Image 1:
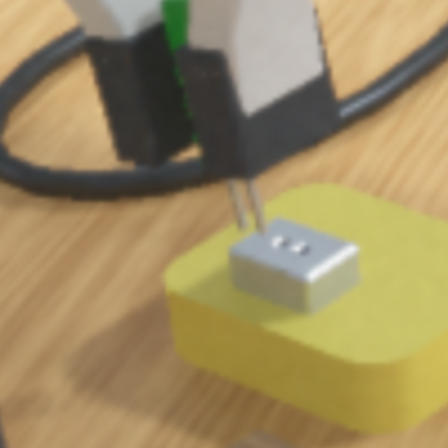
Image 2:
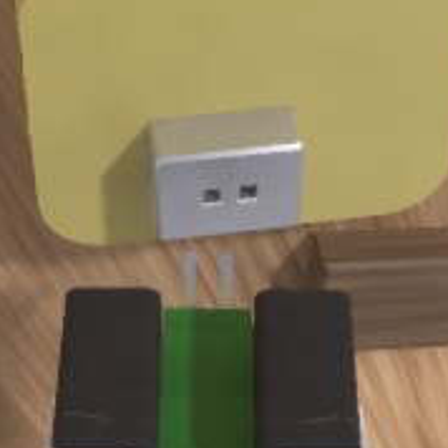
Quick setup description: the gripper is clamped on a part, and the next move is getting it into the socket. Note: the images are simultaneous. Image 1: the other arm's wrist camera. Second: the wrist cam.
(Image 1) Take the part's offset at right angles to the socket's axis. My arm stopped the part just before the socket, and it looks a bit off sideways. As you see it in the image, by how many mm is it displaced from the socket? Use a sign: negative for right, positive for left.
+4.8 mm

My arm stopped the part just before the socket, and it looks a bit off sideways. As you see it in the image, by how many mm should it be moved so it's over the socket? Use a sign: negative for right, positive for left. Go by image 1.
-4.8 mm

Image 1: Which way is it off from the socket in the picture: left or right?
Left

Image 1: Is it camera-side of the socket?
Yes.

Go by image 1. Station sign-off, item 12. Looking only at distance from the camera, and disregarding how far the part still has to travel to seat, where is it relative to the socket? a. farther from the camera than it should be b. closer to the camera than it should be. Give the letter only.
b

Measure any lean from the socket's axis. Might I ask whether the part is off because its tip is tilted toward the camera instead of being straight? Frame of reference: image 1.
Yes

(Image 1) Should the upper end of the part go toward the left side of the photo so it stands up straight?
No

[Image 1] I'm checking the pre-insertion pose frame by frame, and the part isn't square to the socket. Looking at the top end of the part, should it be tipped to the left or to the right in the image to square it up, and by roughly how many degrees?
To the right, about 7°

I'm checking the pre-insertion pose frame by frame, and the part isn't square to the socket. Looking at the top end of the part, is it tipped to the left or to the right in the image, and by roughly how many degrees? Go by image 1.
To the left, about 7°
